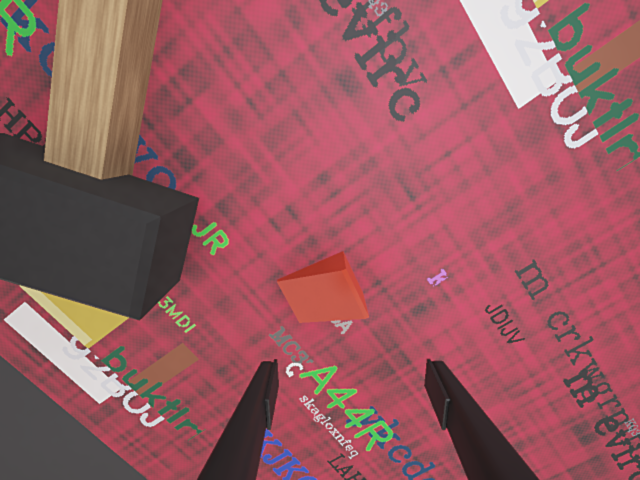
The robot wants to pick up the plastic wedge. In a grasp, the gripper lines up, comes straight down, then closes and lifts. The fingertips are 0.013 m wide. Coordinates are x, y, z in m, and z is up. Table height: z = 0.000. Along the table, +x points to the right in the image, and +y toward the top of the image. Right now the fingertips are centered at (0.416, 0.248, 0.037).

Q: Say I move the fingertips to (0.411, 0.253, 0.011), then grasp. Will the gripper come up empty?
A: Yes.

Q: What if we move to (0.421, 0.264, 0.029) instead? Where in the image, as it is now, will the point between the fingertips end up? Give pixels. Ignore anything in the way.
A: (362, 326)

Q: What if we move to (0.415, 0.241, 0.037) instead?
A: (348, 385)

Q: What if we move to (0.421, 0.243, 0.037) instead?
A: (363, 382)

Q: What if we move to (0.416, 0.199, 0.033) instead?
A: (348, 454)
